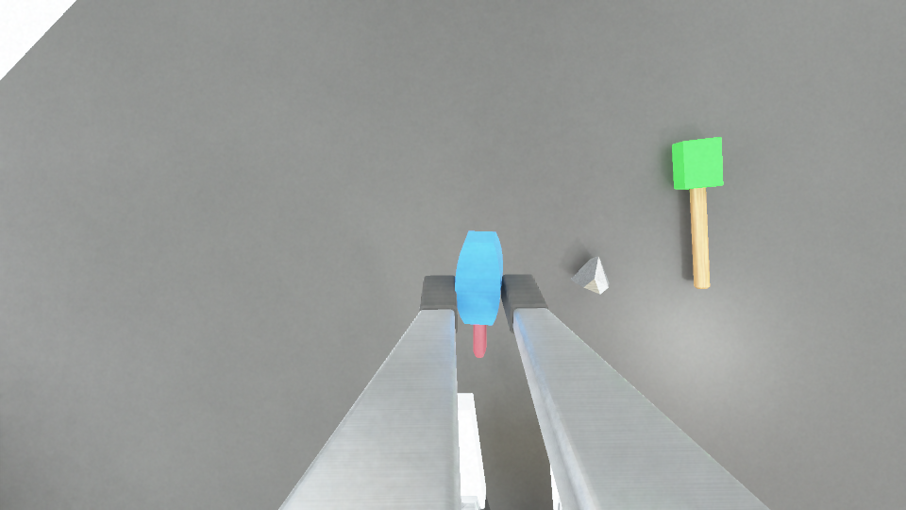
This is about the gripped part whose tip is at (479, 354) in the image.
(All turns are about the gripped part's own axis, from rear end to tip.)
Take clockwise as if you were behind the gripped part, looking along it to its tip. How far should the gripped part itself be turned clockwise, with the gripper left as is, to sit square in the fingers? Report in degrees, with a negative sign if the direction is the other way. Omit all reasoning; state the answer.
-9

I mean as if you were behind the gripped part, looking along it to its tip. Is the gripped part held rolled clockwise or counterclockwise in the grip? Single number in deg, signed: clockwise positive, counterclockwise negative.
+9

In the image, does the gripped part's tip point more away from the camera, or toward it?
Away
